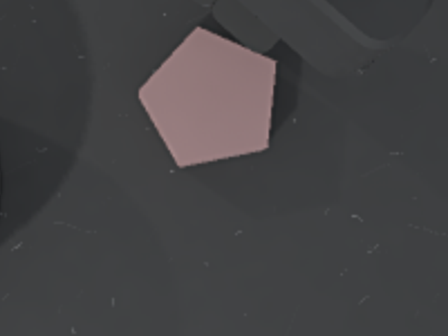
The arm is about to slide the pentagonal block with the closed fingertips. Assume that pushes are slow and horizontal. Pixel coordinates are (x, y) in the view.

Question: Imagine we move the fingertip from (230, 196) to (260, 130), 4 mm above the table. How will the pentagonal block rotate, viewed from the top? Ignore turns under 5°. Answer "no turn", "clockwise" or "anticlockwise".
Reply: anticlockwise
